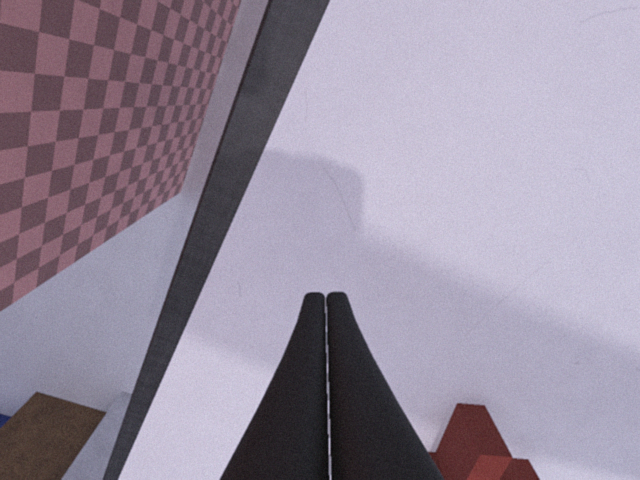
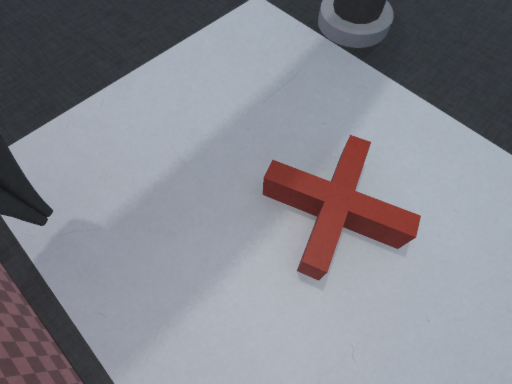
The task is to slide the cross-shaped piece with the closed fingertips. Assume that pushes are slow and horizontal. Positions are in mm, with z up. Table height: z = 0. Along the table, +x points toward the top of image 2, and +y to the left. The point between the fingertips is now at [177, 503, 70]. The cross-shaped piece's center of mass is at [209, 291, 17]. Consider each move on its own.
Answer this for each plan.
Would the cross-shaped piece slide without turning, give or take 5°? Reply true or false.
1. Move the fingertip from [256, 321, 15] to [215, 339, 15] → false
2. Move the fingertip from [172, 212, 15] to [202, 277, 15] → true
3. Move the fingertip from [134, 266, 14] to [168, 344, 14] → false
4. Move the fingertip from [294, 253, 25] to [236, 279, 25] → true
